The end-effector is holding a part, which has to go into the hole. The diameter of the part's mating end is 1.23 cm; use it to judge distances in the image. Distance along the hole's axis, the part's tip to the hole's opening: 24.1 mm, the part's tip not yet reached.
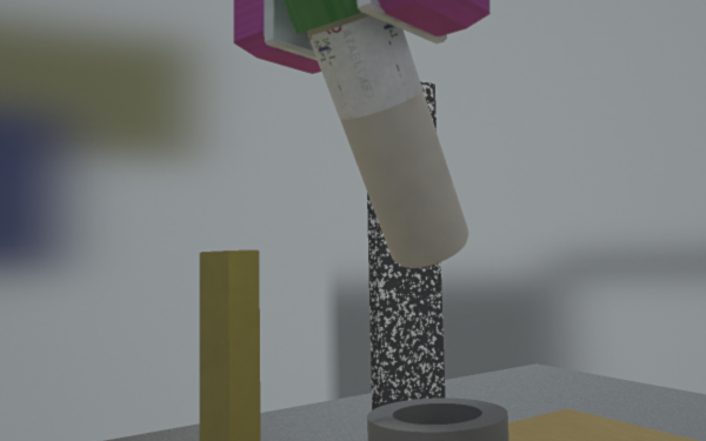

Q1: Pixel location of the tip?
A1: (432, 249)
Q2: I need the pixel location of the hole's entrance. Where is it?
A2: (437, 413)
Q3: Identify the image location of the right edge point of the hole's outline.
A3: (482, 412)
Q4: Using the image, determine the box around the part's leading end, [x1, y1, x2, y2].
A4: [398, 231, 467, 267]
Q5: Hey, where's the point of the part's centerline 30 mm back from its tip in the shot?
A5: (365, 58)
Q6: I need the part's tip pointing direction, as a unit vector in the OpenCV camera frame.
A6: [0.31, 0.90, 0.31]
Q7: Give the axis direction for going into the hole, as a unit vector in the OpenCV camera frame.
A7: [0.03, 0.99, -0.11]
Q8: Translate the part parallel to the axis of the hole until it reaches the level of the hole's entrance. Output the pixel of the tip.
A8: (437, 412)
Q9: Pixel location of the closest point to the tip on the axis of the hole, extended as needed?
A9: (431, 249)
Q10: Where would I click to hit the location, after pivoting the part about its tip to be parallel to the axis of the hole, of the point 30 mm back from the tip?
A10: (425, 57)
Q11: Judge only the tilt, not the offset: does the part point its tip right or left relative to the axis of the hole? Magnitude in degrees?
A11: Right, 16°
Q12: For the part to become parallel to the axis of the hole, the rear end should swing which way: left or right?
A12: Right
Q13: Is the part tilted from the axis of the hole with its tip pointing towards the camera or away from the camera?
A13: Away
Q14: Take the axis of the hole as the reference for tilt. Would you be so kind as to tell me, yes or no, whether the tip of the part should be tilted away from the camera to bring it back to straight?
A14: No
